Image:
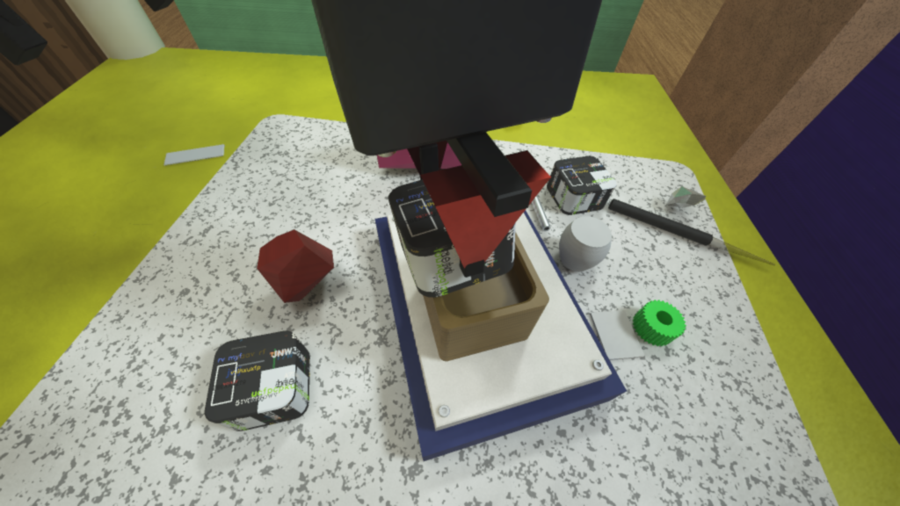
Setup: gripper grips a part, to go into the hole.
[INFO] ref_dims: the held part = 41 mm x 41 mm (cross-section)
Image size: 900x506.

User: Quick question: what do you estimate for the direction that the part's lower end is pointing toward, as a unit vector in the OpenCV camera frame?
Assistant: [0.09, 0.70, 0.71]

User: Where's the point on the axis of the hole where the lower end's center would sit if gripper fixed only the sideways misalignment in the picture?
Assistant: [484, 248]

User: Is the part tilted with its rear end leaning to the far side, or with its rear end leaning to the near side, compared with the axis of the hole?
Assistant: far side

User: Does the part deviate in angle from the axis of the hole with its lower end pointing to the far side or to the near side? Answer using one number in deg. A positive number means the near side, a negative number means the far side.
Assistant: 7

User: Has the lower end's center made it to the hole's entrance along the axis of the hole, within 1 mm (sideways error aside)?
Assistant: no

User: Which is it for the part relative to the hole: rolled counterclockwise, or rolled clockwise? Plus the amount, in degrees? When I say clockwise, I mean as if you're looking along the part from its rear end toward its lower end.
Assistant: counterclockwise, 4°

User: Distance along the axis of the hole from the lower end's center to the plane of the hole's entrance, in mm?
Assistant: 16.0 mm

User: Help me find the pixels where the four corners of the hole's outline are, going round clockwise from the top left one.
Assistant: [426, 243], [505, 227], [539, 296], [449, 319]

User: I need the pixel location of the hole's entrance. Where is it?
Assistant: [480, 268]

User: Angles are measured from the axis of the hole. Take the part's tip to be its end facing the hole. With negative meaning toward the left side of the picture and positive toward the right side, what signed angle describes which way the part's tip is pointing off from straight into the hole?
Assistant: +9°

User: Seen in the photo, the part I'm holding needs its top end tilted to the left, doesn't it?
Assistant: No

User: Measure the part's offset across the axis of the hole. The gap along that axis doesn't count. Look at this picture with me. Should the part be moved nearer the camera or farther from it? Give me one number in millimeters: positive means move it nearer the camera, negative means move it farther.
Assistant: -4.0 mm

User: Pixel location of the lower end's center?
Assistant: [454, 252]

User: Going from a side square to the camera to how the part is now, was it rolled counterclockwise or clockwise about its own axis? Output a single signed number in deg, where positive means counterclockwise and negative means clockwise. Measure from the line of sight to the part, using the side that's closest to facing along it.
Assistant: 15
